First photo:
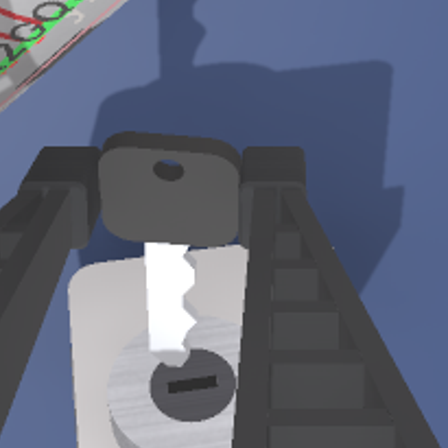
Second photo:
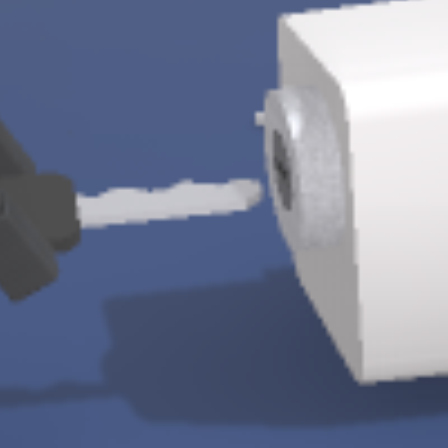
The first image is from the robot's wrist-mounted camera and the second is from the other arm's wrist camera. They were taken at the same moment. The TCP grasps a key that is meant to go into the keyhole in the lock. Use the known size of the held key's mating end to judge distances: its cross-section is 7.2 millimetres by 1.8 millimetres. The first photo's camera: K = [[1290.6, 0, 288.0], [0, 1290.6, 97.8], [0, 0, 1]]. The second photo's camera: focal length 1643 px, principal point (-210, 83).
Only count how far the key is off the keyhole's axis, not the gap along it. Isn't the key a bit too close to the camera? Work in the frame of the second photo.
Yes
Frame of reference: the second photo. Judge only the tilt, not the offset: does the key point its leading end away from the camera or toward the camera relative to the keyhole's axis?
Toward
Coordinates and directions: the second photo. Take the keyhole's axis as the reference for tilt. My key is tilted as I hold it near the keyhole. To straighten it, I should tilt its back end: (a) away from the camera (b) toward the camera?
b
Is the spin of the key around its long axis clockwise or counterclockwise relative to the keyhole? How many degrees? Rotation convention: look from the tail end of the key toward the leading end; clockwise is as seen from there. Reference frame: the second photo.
Clockwise, 14°
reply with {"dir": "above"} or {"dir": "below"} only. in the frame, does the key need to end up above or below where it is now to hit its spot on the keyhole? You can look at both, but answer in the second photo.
{"dir": "above"}
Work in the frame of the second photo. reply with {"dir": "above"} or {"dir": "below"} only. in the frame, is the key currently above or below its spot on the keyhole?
{"dir": "below"}
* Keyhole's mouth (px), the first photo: (192, 384)
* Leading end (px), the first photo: (175, 361)
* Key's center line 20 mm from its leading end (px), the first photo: (173, 278)
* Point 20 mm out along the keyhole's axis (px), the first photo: (186, 304)
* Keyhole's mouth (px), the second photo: (282, 170)
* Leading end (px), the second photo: (261, 189)
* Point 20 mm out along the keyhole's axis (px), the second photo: (156, 186)
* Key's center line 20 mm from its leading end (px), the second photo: (134, 203)
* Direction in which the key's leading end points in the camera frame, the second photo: [0.98, -0.12, -0.13]
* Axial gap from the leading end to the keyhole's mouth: 4.0 mm
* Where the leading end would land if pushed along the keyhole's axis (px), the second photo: (286, 186)
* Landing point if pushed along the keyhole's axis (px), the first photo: (176, 376)
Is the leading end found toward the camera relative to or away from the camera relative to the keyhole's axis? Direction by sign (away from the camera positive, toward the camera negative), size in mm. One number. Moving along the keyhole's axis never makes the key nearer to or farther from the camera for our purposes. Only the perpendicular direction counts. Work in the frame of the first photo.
+1.8
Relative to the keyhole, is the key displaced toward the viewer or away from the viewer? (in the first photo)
Away from the viewer
